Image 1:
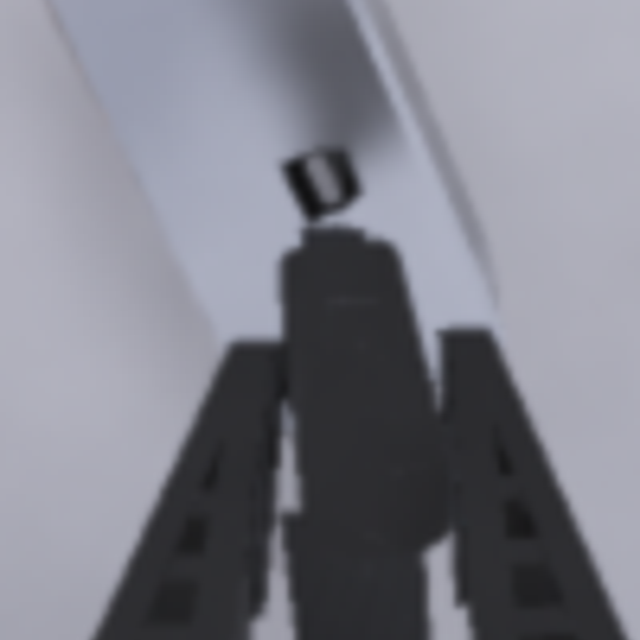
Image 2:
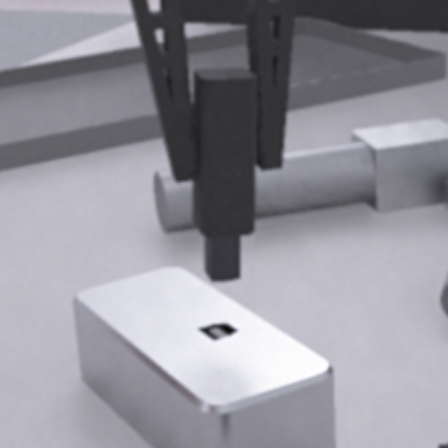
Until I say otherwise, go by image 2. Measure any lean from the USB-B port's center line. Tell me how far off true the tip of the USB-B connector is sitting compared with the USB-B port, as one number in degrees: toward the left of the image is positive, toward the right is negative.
4°
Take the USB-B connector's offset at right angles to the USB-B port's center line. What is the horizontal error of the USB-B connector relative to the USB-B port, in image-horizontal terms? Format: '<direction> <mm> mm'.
right 2 mm
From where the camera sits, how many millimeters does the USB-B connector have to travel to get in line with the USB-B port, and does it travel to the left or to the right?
2 mm, to the left
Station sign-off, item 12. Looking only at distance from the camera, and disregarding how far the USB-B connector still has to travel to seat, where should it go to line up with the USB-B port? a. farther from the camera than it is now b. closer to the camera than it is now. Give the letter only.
a
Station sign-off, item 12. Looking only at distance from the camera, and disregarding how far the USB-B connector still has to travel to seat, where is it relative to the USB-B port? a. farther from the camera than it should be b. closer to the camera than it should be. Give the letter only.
b
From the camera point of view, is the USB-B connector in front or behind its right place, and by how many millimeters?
In front, 2 mm
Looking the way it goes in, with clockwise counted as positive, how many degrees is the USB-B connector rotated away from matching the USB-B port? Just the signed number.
+18
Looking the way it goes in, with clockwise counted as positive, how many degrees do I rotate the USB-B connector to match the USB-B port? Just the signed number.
-18
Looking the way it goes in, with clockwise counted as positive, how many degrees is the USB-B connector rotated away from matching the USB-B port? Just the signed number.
+18
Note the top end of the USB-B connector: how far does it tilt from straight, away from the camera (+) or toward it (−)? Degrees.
4°
